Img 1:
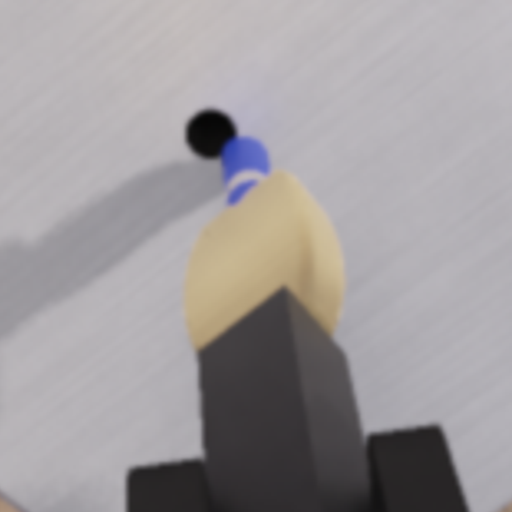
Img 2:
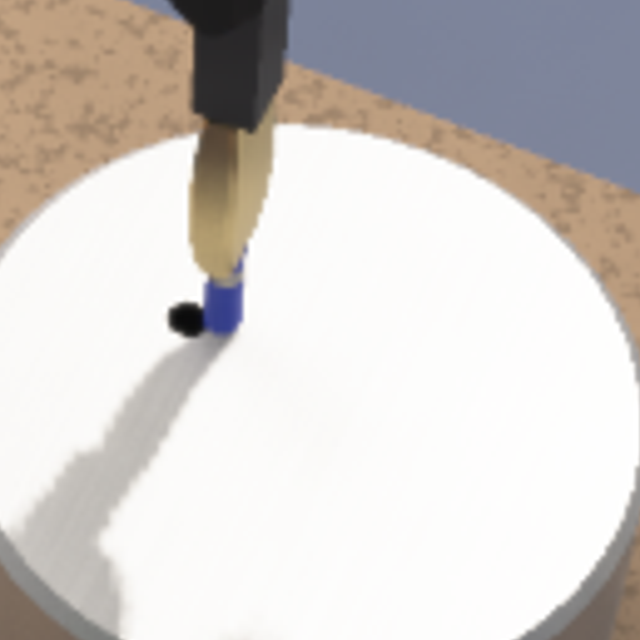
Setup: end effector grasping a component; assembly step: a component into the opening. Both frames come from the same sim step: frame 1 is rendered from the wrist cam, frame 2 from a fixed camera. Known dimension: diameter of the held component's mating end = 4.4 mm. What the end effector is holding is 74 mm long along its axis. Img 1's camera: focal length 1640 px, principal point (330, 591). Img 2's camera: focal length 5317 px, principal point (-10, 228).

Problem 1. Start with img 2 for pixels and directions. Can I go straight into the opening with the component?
No. Swing the component's back end 2 degrees nearer to the camera, pivoting on its tip. Move the component 4 mm to the left. Then slide it straight in.
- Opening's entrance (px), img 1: (211, 134)
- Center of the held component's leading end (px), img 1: (245, 158)
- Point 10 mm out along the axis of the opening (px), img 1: (215, 180)
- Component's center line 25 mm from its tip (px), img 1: (260, 271)
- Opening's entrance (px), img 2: (188, 319)
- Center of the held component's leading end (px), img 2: (222, 320)
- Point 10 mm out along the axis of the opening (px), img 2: (194, 267)
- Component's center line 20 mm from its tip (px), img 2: (229, 208)
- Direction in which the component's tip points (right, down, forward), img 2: [-0.01, 0.62, 0.78]
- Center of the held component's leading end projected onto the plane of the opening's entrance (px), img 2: (221, 323)
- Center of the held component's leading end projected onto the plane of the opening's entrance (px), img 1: (244, 155)
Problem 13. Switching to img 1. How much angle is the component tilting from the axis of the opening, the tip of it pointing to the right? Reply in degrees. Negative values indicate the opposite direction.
0
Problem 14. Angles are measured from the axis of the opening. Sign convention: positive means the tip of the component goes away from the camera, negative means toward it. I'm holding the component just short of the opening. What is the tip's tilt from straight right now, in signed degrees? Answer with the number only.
3
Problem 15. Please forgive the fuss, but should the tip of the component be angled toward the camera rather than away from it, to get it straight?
Yes
